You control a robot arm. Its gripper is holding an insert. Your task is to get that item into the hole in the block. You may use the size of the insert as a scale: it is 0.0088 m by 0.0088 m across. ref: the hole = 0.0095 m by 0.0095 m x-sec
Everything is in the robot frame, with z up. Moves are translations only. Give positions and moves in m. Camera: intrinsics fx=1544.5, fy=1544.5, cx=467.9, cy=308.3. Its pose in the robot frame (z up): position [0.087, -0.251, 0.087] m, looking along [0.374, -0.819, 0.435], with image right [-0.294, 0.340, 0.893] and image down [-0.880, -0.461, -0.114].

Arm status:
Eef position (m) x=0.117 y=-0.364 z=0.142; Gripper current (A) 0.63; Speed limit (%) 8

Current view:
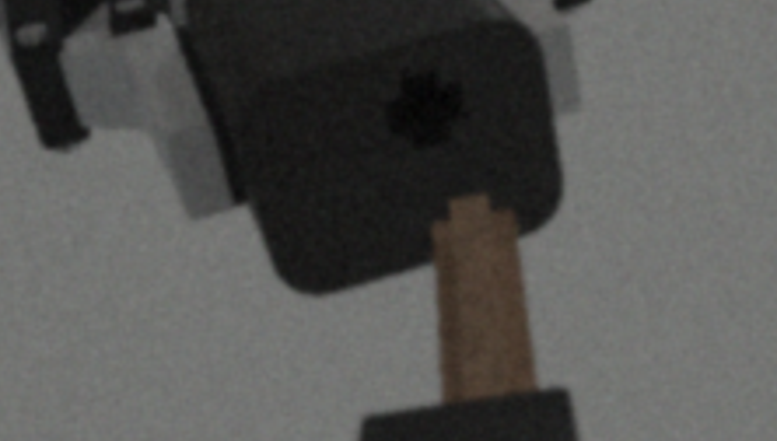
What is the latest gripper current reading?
0.63 A

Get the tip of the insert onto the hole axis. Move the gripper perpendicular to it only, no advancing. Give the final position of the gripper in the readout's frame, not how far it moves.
x=0.120 y=-0.360 z=0.143
